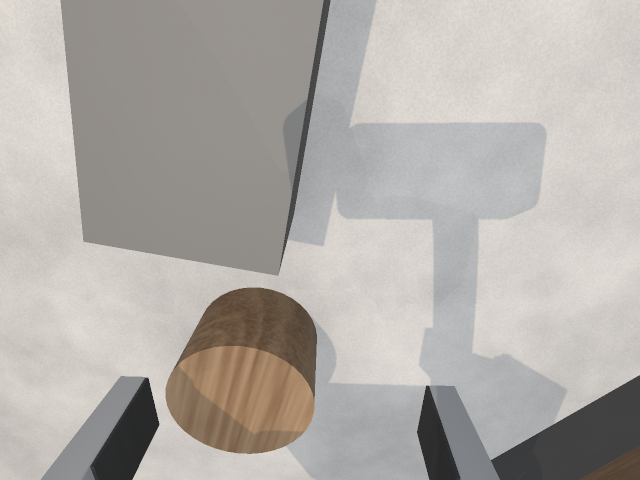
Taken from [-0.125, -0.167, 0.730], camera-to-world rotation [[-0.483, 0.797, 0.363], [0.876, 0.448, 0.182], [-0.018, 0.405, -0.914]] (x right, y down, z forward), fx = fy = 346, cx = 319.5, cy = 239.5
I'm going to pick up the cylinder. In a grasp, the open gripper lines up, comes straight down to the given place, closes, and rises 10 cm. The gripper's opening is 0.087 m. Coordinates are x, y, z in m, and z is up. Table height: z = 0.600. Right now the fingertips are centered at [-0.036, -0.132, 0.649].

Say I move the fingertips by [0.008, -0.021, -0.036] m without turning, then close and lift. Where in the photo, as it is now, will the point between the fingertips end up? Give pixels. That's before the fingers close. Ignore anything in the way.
[243, 326]

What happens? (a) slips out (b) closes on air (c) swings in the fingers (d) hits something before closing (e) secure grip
e

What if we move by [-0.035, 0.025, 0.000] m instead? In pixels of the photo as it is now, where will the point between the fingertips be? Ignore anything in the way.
[413, 364]
